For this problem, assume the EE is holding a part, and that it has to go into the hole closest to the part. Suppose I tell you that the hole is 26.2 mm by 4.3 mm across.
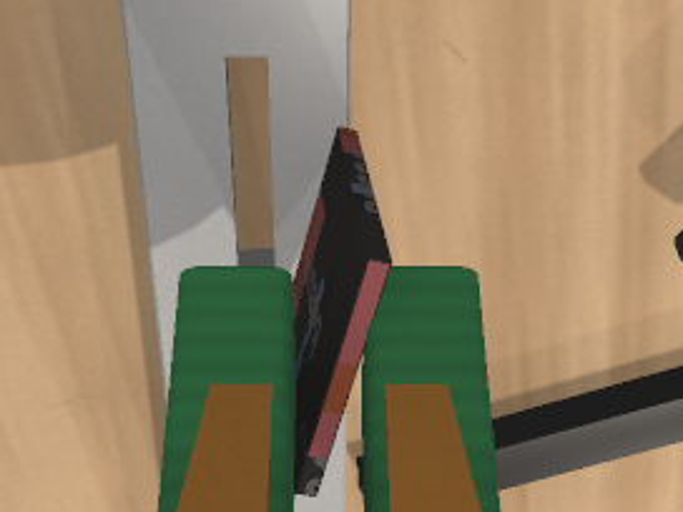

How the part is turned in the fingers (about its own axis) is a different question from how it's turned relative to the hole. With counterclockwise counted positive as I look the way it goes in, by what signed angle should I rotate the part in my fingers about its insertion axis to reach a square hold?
15.2°
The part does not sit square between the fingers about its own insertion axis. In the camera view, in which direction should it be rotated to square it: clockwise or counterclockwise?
Counterclockwise
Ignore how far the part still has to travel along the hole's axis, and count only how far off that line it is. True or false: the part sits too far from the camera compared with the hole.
True
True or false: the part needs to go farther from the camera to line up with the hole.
False
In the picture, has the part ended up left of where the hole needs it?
No
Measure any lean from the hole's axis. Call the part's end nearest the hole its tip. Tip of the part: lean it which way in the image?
Right
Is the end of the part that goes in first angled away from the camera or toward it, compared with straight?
away
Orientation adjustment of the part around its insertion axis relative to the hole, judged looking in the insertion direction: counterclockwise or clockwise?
counterclockwise
